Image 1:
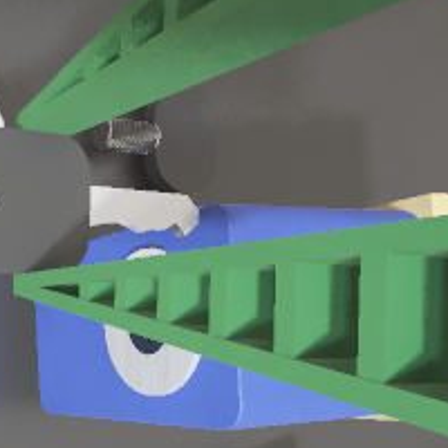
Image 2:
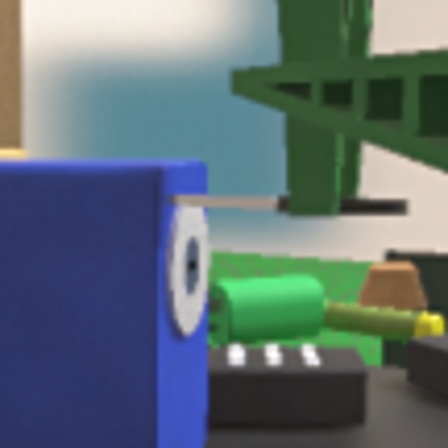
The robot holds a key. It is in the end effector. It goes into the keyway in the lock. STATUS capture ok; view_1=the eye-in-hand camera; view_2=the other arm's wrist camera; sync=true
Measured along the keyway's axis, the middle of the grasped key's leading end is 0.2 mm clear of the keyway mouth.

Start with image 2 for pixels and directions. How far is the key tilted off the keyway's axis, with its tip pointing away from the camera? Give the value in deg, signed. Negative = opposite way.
+3
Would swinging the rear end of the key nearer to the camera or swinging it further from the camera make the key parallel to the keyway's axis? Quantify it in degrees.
further, 3 degrees
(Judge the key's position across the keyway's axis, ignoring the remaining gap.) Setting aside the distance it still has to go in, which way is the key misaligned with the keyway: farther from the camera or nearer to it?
Nearer
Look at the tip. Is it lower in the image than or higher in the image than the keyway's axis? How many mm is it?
higher, 14.5 mm
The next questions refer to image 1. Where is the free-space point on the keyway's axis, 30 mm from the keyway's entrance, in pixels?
[24, 326]
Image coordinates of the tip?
[194, 217]
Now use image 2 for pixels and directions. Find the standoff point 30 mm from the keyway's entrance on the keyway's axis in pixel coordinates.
[319, 270]
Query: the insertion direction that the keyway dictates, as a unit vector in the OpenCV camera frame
[-0.95, 0.00, 0.33]
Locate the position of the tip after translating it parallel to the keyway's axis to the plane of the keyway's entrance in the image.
[168, 199]
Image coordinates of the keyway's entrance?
[192, 265]
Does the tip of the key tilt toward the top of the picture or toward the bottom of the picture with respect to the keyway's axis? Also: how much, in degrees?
up, 1 degree
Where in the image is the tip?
[169, 199]
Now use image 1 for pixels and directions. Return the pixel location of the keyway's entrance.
[147, 322]
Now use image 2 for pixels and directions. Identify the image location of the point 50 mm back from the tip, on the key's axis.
[406, 207]
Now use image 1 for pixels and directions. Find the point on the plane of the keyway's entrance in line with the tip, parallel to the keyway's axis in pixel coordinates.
[195, 217]
